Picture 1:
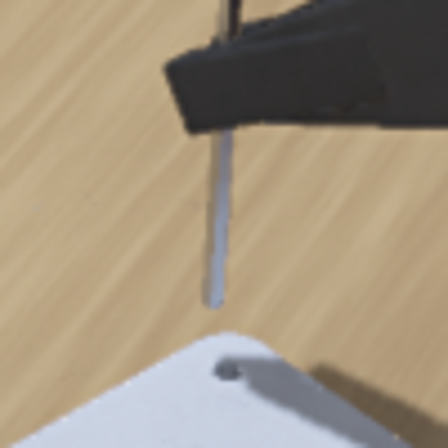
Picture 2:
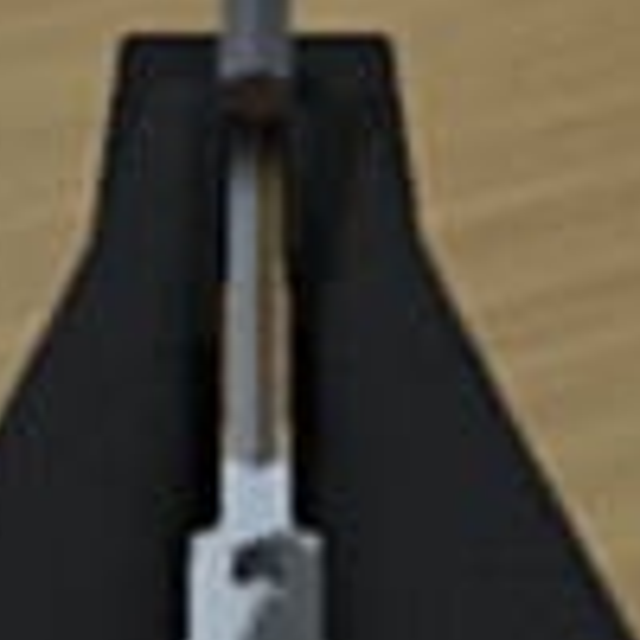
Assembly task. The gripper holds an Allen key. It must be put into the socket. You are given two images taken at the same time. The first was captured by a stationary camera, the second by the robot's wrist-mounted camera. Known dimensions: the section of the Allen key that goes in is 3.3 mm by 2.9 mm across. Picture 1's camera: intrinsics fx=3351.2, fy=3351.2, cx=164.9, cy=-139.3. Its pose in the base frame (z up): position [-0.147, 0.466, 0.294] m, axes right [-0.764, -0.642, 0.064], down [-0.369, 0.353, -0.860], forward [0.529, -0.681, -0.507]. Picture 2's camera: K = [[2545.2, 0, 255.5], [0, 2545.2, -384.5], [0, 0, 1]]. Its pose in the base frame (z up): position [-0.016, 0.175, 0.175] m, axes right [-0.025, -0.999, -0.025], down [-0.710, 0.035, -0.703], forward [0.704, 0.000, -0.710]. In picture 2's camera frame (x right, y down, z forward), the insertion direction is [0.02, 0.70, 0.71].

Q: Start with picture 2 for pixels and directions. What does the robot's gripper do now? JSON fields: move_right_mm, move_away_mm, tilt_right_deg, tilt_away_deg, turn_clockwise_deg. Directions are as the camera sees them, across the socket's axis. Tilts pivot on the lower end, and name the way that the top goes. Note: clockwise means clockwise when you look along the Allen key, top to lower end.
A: {"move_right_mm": -0.3, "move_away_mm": -3.5, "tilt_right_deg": -2, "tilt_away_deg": -3, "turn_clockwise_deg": 4}
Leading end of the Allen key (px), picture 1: [212, 303]
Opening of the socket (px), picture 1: [227, 371]
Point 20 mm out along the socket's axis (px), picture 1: [238, 252]
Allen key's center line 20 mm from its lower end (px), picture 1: [220, 177]
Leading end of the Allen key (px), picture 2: [255, 451]
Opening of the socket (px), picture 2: [258, 565]
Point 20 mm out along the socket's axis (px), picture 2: [250, 425]
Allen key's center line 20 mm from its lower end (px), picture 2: [255, 282]
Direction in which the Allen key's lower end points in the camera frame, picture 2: [0.00, 0.74, 0.67]
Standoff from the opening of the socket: 9.6 mm
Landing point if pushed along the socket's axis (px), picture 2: [259, 516]
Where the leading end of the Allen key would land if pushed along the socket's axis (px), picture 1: [207, 359]
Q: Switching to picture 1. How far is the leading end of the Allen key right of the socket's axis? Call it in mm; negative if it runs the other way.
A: -2.7
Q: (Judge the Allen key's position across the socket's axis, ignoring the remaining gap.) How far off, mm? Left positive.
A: 2.7 mm
